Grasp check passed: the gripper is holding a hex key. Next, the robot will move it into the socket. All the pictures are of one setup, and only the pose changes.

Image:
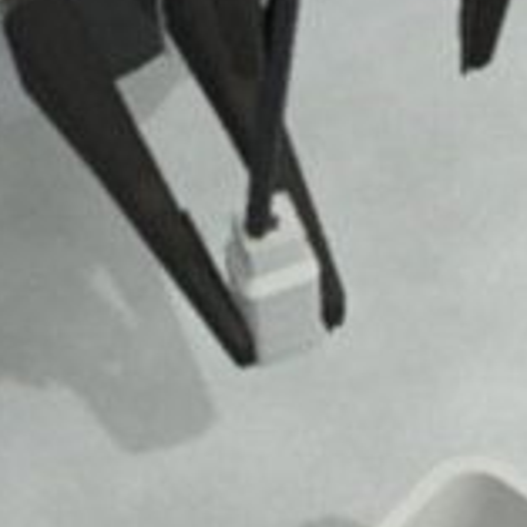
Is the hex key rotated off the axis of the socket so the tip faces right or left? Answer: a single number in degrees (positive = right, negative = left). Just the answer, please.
-8

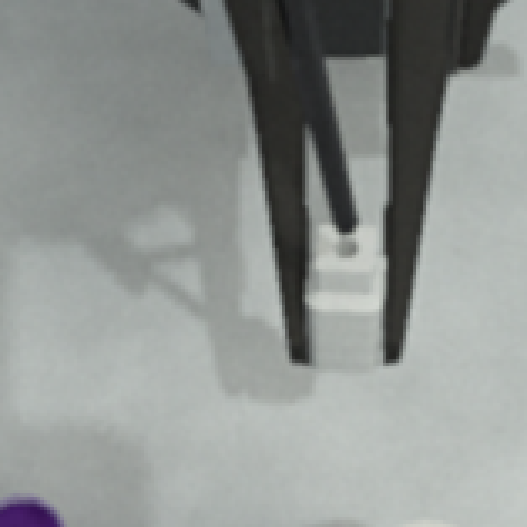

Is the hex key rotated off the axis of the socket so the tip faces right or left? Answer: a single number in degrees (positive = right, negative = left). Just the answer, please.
8

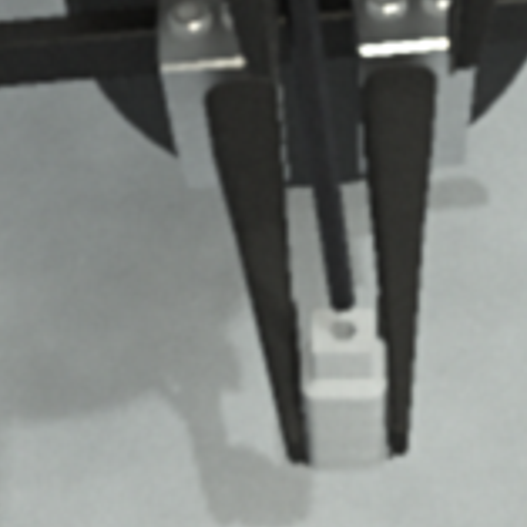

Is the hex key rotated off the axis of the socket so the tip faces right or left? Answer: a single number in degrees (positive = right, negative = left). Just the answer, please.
5

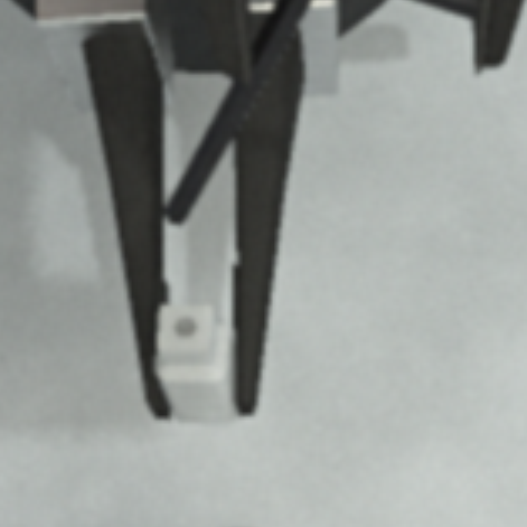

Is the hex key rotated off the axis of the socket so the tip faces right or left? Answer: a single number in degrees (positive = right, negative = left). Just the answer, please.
-25

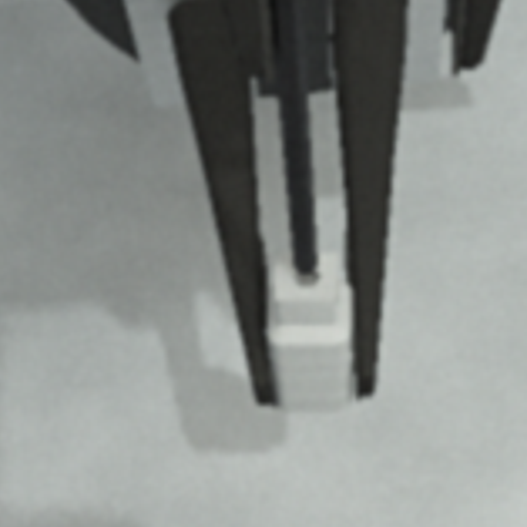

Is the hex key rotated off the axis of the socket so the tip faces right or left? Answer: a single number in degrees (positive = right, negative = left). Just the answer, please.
0

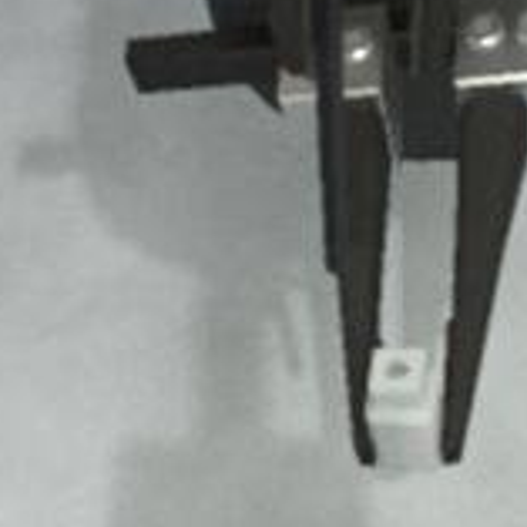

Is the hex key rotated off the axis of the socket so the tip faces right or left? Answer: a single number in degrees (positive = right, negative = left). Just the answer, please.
-8

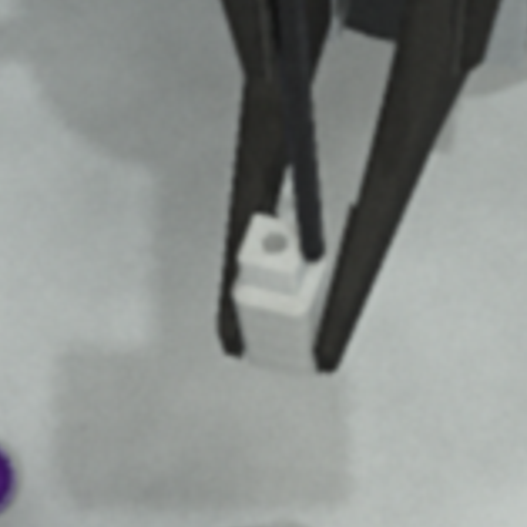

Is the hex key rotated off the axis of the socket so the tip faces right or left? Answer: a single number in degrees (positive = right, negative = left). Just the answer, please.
0

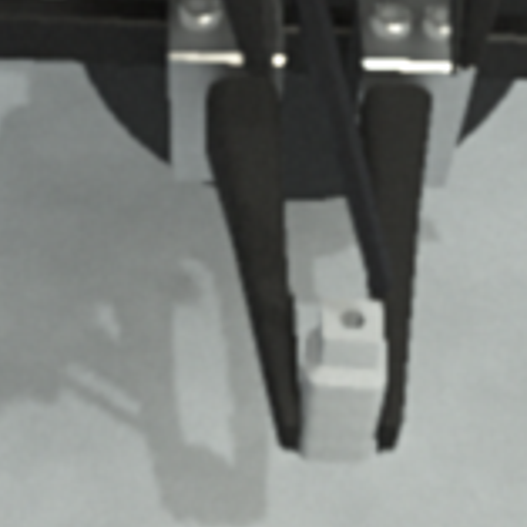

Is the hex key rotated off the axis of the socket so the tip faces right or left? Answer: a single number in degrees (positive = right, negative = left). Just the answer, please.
19
